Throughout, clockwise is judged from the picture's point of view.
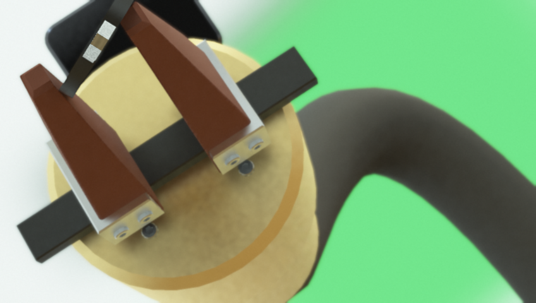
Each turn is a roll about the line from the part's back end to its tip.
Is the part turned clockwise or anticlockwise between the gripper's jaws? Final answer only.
anticlockwise
